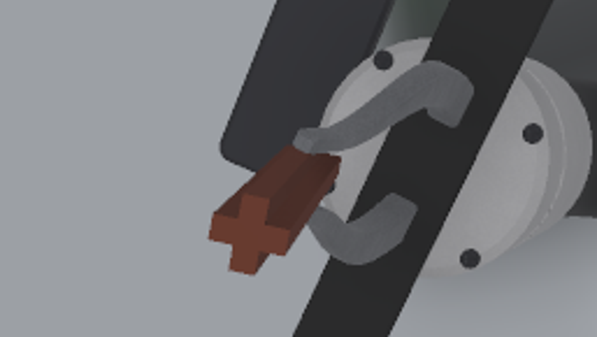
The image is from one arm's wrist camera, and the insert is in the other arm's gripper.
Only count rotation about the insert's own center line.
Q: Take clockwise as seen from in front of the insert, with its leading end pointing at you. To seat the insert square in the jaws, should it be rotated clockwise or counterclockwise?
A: Clockwise
